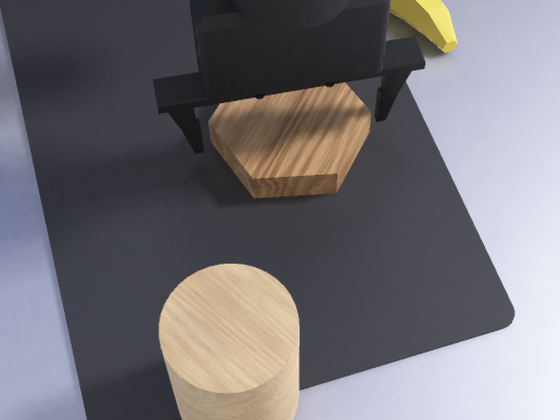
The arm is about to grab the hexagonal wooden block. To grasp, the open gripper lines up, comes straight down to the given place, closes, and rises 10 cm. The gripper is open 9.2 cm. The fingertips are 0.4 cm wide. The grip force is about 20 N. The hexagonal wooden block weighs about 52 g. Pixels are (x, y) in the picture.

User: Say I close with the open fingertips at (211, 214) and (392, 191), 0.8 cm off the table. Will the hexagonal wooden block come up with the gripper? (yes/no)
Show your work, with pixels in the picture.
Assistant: Way in: clear.
Between the pads: nothing. They close 0.6 cm to the side of it.
Answer: no
